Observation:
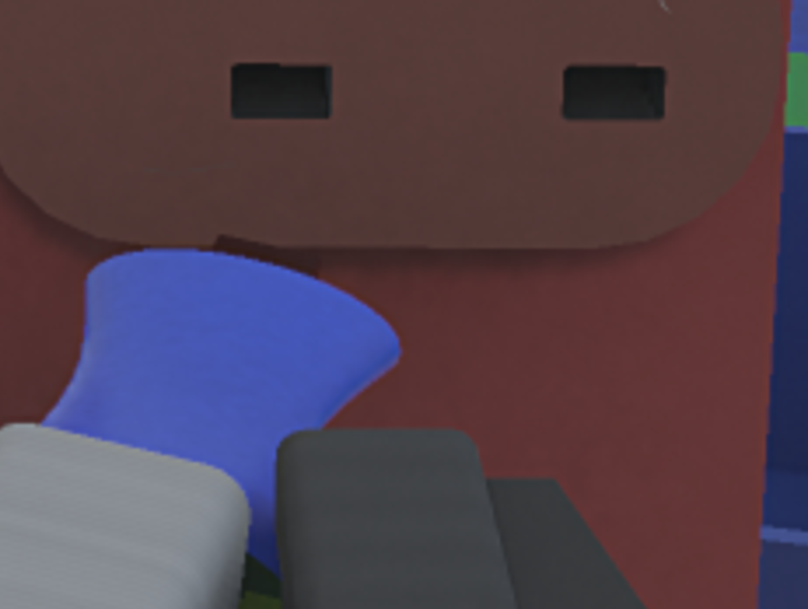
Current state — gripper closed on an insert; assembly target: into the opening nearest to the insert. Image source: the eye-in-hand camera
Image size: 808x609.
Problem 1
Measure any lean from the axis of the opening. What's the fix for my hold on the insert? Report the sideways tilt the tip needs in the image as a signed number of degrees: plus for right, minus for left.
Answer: -15°
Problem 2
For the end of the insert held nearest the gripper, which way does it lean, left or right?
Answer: left
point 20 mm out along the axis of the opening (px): (304, 246)
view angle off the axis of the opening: 20°
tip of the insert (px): (267, 268)
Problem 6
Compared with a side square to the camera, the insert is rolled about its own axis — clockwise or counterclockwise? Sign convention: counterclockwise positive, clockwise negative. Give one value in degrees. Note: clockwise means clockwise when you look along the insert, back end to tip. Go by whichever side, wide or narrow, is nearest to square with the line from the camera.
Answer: 19
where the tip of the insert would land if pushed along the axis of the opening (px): (247, 97)
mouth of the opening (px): (281, 91)
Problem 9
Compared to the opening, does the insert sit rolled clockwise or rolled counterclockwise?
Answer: clockwise
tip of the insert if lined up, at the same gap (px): (307, 261)
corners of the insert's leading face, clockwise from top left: (219, 232), (322, 254), (315, 304), (213, 282)
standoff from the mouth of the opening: 21.7 mm
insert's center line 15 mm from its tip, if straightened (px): (285, 426)
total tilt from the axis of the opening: 15°
